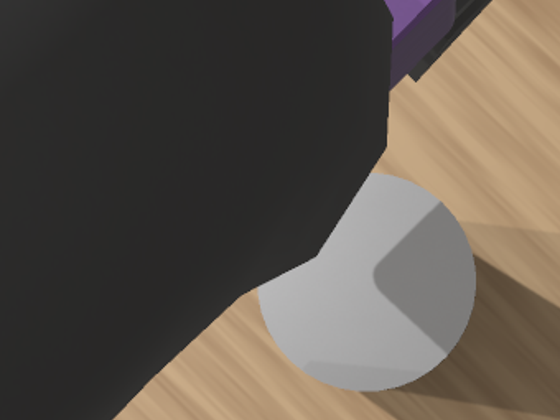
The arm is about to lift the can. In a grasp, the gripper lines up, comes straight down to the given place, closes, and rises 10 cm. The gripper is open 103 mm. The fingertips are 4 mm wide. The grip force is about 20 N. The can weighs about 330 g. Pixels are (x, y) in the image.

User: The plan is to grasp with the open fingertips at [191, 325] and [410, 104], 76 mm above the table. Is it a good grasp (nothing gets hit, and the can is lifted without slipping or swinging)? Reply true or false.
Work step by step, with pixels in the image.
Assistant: Way in: clear.
The fingers overlap it by 46 mm from their tips.
They meet a corner or a slope.
That's too steep for friction to hold.
Answer: false
